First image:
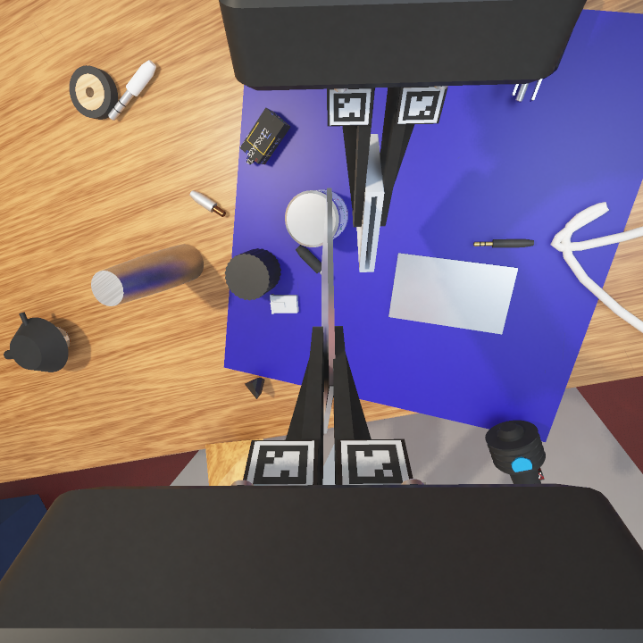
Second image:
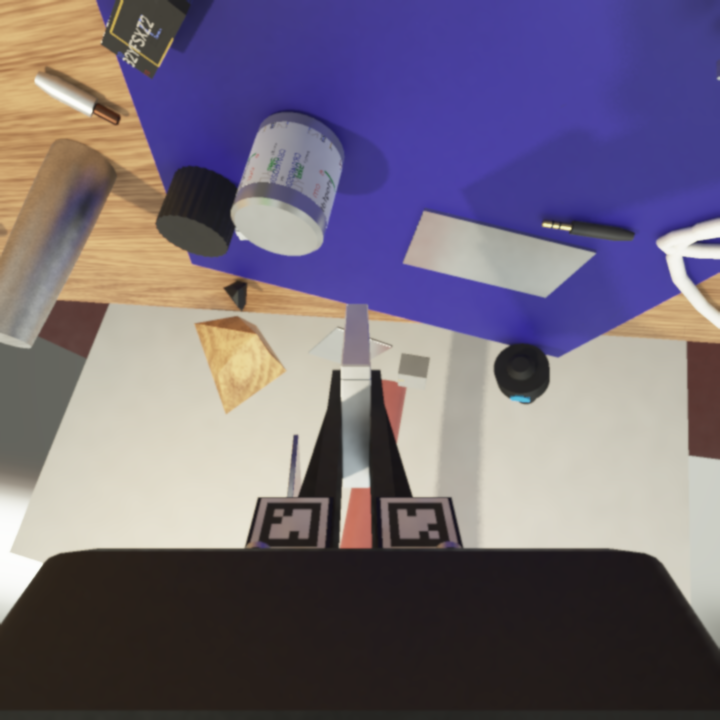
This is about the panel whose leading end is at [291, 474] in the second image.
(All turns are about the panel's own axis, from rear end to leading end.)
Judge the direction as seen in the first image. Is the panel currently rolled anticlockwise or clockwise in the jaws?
clockwise
